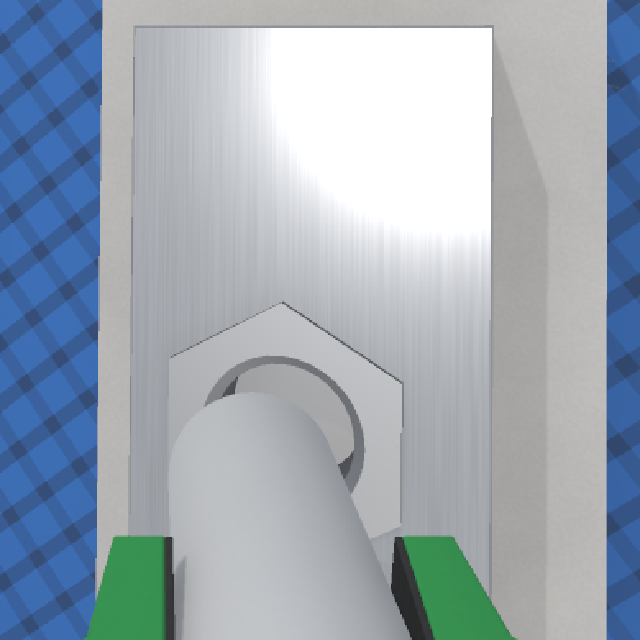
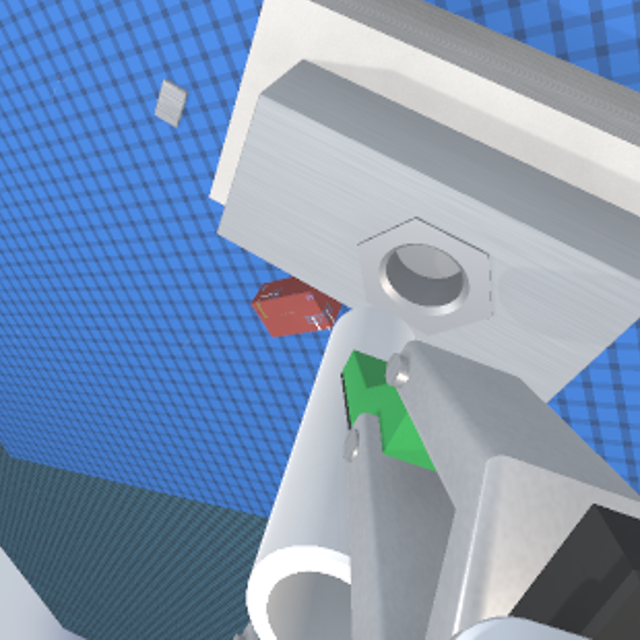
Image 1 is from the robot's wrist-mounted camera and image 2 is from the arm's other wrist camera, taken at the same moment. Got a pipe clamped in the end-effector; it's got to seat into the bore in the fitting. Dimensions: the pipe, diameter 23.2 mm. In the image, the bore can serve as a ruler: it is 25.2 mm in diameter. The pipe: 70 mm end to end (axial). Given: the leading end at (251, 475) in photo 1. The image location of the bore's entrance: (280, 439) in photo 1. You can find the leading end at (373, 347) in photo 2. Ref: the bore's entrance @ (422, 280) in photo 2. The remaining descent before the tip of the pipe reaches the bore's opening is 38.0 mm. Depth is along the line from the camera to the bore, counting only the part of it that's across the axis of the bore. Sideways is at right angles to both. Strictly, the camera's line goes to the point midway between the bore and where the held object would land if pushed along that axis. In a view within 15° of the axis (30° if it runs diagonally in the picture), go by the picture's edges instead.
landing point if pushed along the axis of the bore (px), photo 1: (299, 390)
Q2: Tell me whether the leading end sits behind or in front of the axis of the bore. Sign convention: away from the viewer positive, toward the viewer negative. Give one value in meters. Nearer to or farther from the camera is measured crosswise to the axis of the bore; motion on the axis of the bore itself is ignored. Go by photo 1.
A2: -0.009
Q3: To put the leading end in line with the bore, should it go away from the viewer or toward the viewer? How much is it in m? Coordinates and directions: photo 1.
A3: away, 0.009 m
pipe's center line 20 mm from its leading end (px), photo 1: (267, 549)
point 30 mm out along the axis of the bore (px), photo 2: (404, 349)
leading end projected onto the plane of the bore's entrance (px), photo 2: (401, 260)
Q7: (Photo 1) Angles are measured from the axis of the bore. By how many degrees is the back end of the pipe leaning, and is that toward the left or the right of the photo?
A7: 16.7°, toward the right.
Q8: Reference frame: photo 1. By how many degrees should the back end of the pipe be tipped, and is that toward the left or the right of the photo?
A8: 16.7°, toward the left.
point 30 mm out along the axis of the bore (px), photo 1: (241, 512)
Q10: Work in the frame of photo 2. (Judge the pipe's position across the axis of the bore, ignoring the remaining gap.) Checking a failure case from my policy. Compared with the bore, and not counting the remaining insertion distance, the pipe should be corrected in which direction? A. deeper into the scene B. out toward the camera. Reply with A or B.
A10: A
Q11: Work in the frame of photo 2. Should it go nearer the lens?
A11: No
